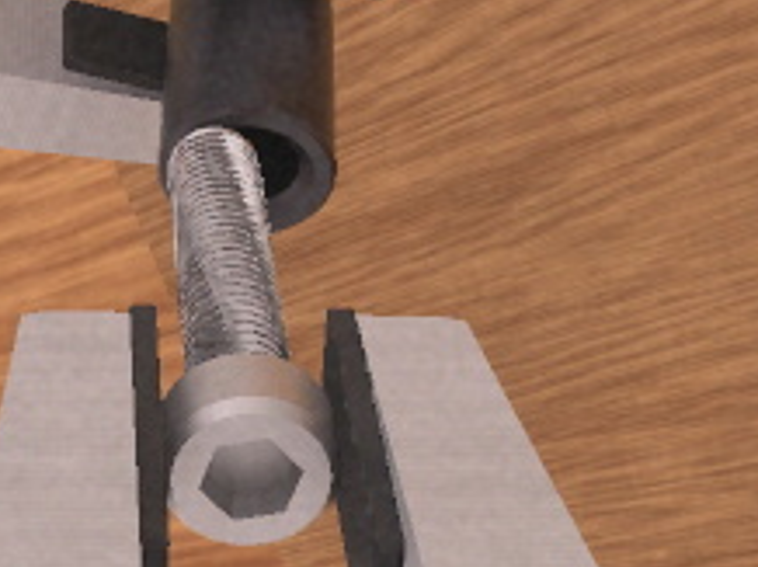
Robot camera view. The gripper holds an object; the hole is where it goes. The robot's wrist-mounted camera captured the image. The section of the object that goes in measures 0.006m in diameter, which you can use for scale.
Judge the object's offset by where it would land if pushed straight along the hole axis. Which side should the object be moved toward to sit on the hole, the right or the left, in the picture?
right

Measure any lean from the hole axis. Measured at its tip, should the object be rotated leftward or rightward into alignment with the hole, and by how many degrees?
Rightward, 5°

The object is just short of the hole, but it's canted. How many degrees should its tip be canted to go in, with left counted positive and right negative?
-5°

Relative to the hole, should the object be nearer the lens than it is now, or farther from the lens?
Farther

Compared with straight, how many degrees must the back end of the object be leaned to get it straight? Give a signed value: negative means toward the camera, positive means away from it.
+15°

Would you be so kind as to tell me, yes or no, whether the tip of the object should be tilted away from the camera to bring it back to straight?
No
